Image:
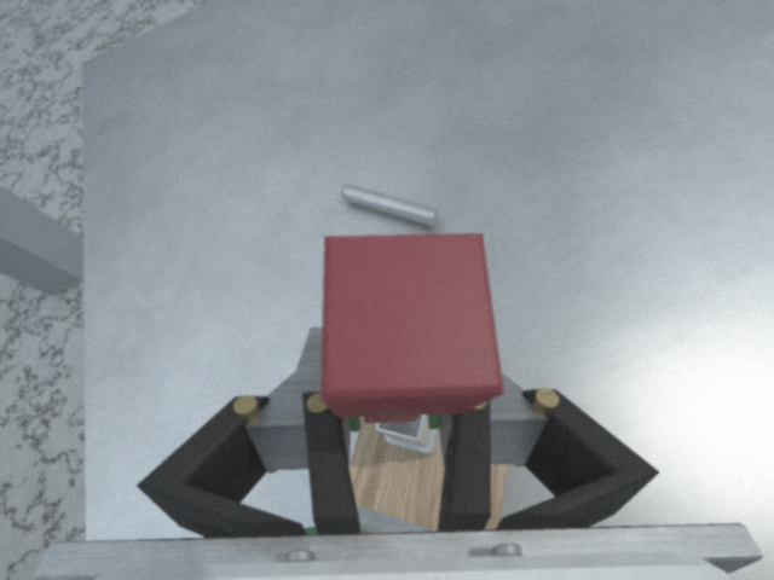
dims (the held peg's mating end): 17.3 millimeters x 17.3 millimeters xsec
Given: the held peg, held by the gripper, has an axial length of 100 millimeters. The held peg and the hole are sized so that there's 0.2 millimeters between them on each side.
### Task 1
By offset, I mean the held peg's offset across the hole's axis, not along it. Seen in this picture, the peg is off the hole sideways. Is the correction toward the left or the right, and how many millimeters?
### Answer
Toward the left, 1 mm
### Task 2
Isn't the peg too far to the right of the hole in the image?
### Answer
Yes
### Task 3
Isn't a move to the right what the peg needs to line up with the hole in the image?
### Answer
No
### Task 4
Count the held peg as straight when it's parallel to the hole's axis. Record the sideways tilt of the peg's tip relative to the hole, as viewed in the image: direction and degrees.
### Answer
Left, 14°
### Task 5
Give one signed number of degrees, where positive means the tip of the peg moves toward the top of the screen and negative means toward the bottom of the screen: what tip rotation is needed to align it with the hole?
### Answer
-5
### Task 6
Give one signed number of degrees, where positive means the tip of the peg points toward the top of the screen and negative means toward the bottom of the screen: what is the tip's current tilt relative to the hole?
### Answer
5
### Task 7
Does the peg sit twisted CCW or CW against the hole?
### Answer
It sits twisted 17° CCW.
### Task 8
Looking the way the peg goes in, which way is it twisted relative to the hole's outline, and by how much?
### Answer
Counterclockwise, 17°
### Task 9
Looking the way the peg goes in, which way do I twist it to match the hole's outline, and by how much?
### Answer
Clockwise, 17°
